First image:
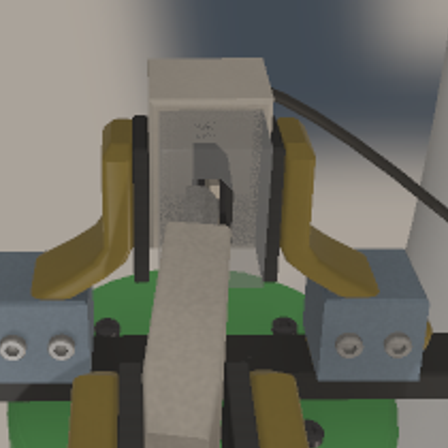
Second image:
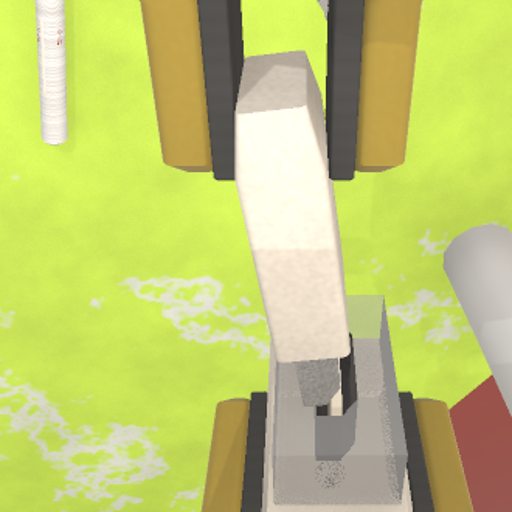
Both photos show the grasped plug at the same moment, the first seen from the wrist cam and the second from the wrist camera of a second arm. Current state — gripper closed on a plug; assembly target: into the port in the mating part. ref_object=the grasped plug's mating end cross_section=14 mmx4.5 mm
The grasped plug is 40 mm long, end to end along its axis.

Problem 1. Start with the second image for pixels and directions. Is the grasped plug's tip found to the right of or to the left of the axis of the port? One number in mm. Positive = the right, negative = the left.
-1.8
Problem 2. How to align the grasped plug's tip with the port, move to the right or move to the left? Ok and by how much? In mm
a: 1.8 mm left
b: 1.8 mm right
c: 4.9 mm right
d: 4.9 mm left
b
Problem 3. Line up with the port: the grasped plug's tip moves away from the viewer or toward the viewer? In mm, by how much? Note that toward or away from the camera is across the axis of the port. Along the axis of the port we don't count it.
0.0 mm
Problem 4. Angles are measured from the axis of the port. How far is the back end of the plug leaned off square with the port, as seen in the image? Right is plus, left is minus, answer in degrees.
-7°
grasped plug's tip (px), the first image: x=201, y=225
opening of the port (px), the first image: x=214, y=221
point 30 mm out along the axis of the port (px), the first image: x=235, y=391
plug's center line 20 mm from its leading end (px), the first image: x=191, y=331
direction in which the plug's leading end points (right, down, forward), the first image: [0.13, -0.45, 0.88]
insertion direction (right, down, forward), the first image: [0.00, -0.45, 0.89]
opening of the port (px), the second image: x=335, y=365
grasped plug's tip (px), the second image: x=320, y=358
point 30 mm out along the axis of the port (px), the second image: x=343, y=172
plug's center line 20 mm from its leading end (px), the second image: x=300, y=239
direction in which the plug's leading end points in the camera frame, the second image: [0.13, 0.84, 0.52]
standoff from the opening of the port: 1.1 mm
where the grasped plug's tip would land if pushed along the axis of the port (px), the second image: x=320, y=364
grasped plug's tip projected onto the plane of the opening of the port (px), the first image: x=201, y=220
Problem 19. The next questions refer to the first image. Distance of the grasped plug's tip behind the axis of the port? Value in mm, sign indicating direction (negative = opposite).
-0.3
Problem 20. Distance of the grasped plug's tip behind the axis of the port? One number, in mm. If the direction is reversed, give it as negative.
-0.3
